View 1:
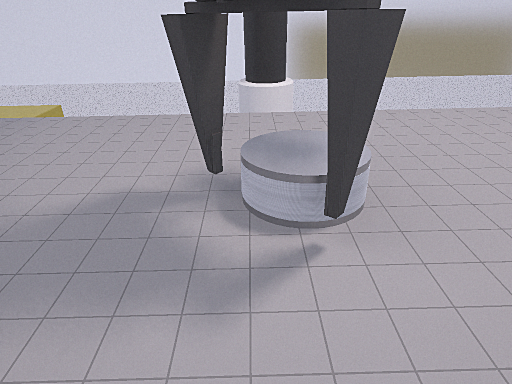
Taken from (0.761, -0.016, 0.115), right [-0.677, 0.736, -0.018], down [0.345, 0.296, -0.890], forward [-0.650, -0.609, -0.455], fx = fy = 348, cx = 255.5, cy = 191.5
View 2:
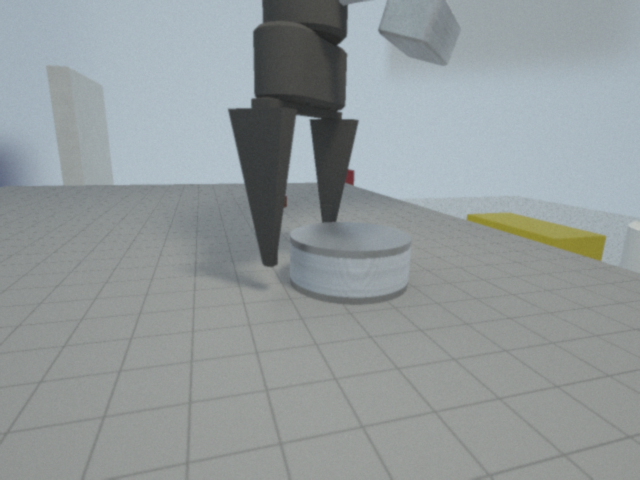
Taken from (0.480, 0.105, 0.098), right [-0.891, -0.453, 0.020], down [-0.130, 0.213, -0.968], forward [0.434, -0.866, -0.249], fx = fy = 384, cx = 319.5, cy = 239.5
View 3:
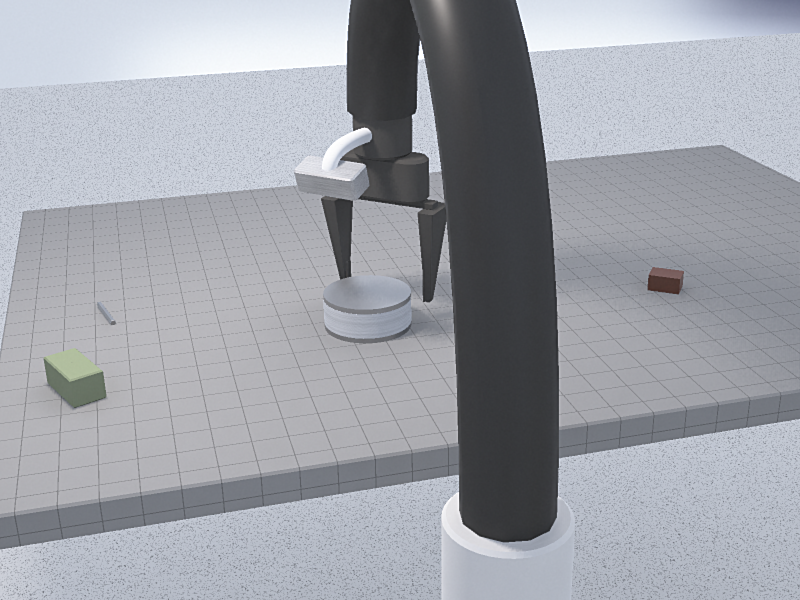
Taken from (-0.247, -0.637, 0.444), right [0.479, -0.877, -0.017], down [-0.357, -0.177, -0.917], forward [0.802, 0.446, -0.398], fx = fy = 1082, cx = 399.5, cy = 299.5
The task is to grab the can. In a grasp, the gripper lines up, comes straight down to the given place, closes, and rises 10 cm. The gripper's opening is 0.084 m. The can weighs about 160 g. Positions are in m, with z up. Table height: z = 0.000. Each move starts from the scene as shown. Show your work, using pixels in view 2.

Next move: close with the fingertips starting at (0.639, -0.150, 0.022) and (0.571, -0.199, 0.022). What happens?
Open fingertips: (286, 238) and (386, 236)
Their height above the table: 0.022 m
Way in: clear.
The fingers overlap it by 0.013 m from their tips.
They only catch its edge, so the first finger pushes it aside.
Answer: A finger catches its edge, and pushes it aside.

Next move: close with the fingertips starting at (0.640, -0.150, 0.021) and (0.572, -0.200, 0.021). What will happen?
Open fingertips: (285, 239) and (385, 237)
Their height above the table: 0.021 m
Way in: clear.
The fingers overlap it by 0.014 m from their tips.
They meet a corner or a slope.
That's too steep for friction to hold.
Answer: It slips out as the fingers close.
